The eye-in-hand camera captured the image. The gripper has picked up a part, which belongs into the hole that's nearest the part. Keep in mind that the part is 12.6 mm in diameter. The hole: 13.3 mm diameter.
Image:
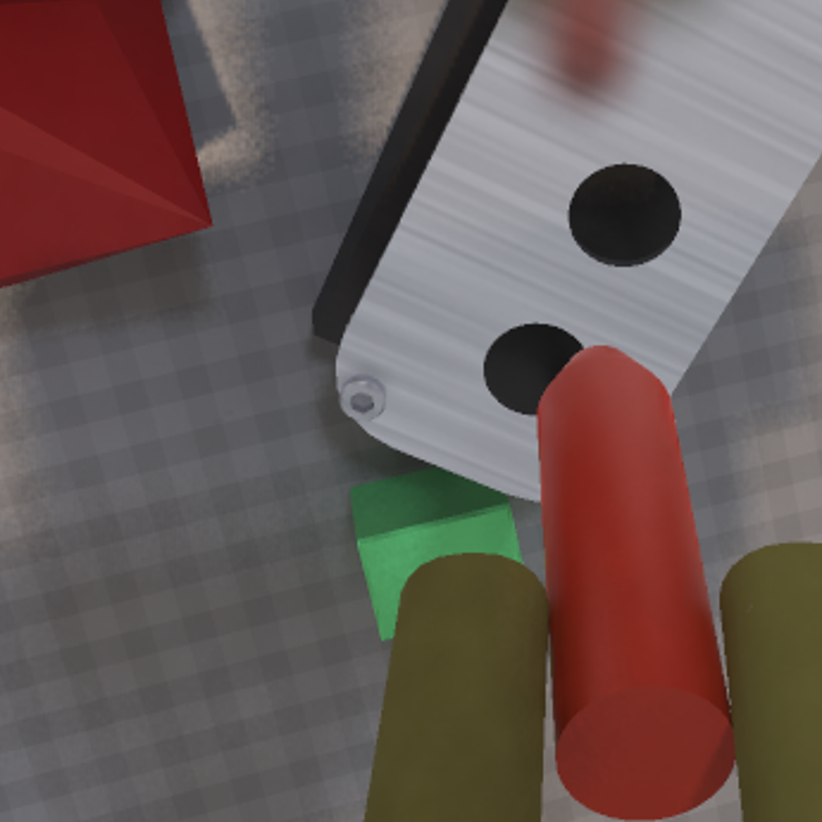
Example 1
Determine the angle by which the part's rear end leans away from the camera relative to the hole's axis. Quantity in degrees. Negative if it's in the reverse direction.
0
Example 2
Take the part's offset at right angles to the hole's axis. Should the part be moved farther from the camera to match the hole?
Yes
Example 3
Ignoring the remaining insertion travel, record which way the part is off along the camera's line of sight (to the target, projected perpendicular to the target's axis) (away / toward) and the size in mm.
Toward, 1.9 mm
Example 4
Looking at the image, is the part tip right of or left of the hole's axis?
left
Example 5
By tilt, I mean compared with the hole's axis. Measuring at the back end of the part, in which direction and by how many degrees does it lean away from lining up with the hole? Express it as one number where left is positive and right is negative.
-2°
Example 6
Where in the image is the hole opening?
[624, 216]
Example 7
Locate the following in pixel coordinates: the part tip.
[599, 375]
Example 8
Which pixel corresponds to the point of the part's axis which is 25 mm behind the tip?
[618, 528]
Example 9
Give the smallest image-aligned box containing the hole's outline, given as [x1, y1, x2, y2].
[568, 163, 680, 266]
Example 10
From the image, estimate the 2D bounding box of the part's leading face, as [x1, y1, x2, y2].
[565, 345, 634, 405]
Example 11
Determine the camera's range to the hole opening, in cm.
19.3 cm
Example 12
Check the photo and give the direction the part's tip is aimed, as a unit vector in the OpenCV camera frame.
[-0.05, -0.52, 0.85]
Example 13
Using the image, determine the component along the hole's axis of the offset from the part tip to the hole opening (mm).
39.7
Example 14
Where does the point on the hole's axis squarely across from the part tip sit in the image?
[641, 389]
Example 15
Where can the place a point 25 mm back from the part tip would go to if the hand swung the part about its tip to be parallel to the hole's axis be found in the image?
[607, 527]
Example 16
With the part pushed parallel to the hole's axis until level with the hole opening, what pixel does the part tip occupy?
[590, 204]
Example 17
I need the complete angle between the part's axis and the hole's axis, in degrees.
2
